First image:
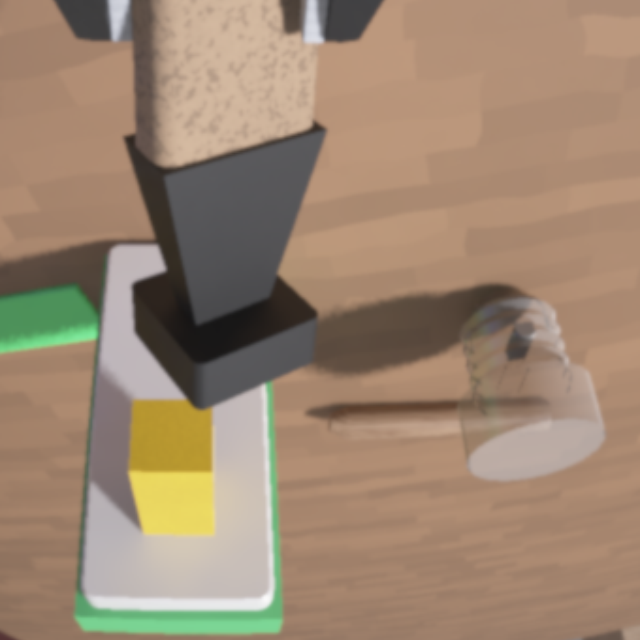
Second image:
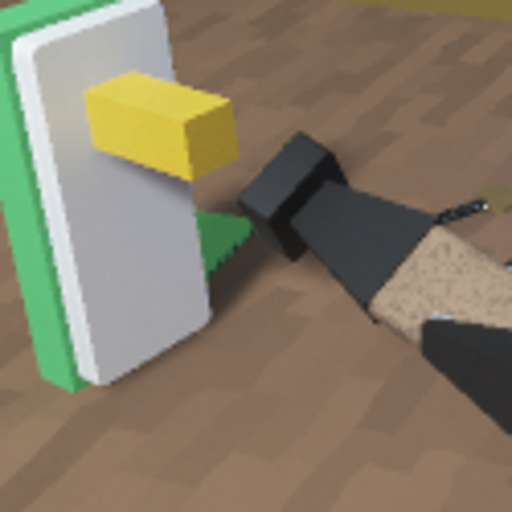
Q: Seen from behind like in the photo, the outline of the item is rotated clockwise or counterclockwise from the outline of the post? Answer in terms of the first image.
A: counterclockwise
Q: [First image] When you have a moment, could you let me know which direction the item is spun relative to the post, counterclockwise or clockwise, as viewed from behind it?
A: Counterclockwise
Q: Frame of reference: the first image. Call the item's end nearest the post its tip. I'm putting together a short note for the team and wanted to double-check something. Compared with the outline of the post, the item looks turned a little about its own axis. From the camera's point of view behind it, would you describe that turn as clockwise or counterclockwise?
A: Counterclockwise
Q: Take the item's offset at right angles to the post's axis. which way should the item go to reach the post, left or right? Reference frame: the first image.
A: left
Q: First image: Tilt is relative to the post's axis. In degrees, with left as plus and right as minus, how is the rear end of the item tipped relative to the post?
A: -2°
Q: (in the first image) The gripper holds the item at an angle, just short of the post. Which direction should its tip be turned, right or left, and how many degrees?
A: Right, 2 degrees
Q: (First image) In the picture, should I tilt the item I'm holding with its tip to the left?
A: No
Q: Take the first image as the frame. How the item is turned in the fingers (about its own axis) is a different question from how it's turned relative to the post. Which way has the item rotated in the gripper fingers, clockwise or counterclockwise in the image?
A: Counterclockwise
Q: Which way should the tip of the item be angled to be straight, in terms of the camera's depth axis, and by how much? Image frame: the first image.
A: Away from the camera, 16°
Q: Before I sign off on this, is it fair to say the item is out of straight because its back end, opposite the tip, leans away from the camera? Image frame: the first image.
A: Yes
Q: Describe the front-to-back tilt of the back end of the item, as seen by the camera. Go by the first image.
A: Leaning away from the camera
